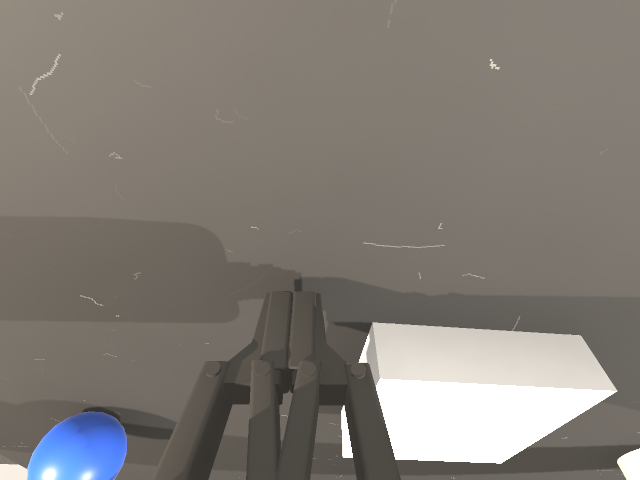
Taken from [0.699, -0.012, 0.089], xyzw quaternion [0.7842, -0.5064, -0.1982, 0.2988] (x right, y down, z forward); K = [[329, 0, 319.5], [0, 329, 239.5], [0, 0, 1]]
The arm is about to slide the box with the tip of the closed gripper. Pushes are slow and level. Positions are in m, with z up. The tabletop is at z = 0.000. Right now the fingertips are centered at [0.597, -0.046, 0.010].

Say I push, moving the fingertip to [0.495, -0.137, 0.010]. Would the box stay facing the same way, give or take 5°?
No.
